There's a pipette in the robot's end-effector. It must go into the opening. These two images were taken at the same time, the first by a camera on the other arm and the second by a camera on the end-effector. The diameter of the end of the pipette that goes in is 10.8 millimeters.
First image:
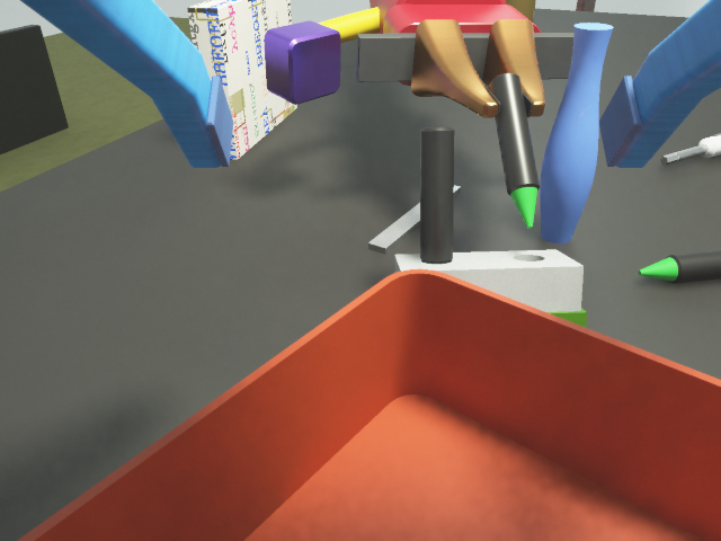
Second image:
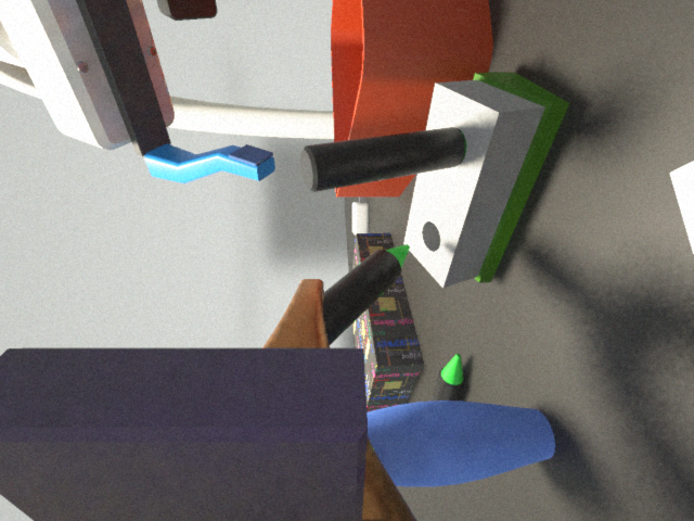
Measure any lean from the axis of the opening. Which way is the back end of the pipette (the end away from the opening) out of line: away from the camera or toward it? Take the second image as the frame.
Toward it

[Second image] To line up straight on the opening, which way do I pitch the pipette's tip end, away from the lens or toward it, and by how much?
Toward the lens, 23.8°

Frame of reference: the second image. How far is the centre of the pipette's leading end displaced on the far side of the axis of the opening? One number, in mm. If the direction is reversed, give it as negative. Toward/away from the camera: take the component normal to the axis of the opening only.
-1

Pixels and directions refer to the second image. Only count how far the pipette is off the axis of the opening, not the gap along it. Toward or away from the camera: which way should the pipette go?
Away from the camera

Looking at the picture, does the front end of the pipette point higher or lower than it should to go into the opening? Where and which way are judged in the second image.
higher
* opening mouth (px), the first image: [528, 257]
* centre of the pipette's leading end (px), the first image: [529, 227]
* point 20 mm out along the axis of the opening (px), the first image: [530, 208]
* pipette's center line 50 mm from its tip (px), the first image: [510, 115]
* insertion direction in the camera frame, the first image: [0.02, 0.97, 0.24]
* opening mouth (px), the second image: [430, 236]
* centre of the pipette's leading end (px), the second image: [407, 246]
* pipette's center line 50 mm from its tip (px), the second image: [325, 319]
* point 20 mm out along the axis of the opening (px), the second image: [387, 247]
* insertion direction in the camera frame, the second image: [0.91, -0.23, 0.34]
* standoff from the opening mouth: 12 mm
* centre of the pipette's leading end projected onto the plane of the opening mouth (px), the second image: [433, 240]
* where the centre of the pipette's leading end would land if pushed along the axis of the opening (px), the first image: [528, 256]

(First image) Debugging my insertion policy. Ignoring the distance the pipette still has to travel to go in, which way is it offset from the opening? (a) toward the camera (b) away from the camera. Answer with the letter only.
b
